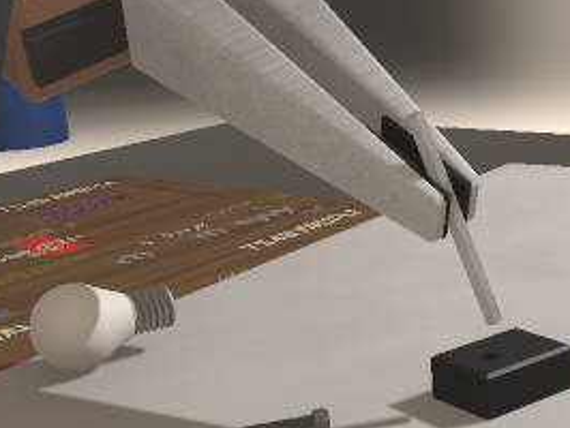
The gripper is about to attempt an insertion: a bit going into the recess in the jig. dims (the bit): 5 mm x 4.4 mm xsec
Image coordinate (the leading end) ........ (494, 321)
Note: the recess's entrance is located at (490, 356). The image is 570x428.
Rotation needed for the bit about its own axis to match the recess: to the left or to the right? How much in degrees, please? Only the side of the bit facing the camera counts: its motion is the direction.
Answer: Hard to tell from this view: probably between 21° left and 32° right. A closer look or another angle would help.

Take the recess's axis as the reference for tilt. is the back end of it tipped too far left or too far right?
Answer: left

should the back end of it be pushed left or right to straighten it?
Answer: right

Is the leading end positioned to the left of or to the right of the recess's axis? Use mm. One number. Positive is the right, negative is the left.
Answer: 2

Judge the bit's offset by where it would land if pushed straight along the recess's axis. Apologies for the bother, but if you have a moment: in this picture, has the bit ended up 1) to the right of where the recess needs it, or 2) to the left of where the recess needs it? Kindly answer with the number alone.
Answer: 1

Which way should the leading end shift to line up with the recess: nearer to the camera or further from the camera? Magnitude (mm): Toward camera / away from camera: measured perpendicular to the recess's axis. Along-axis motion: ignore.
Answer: 2 mm further

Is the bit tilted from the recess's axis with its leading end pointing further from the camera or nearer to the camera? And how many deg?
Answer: 4° further

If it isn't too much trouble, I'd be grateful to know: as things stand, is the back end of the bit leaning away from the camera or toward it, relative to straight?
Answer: Toward
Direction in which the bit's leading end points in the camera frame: [0.37, 0.88, 0.31]
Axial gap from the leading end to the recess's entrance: 11 mm
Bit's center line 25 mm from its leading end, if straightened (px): (491, 230)
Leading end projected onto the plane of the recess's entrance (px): (496, 358)
